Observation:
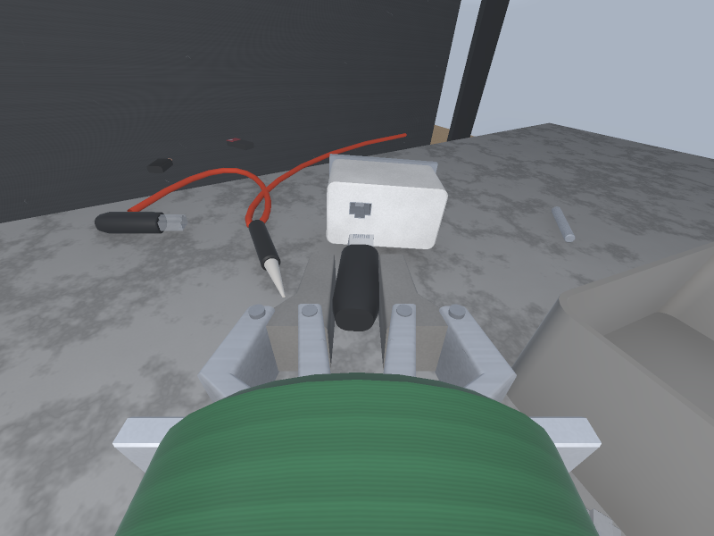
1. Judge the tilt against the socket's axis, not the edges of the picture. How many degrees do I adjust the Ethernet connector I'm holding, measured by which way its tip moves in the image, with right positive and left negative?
-3°

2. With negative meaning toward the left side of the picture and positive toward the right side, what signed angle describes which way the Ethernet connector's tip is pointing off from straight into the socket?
+3°

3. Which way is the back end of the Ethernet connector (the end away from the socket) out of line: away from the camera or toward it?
Toward it

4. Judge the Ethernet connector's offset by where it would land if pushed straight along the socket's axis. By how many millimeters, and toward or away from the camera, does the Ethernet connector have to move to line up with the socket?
2.8 mm away from the camera.

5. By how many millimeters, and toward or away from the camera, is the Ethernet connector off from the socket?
2.8 mm toward the camera.

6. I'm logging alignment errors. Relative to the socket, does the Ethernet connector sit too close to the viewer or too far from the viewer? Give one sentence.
It sits too close to the viewer.
